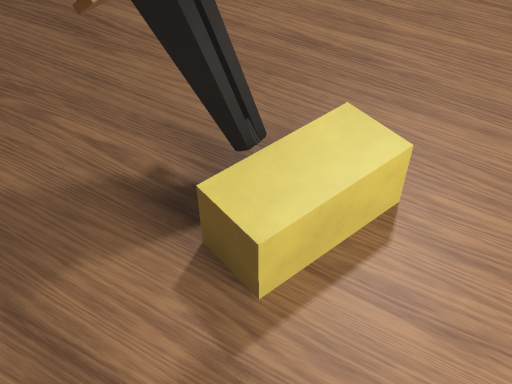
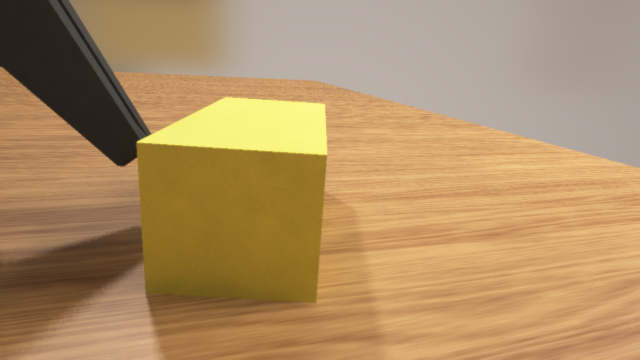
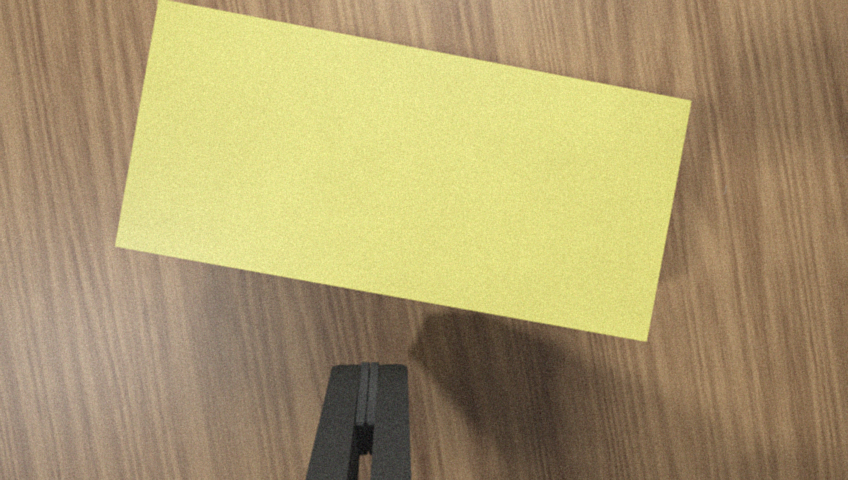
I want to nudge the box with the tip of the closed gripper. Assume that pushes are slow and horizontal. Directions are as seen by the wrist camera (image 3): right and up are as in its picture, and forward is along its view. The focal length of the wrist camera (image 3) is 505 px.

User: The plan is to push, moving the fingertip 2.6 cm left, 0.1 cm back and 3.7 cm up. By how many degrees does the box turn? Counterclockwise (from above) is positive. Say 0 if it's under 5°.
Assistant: -15

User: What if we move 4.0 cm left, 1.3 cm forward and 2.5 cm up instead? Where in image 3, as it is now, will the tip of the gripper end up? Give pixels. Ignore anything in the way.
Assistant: (228, 273)
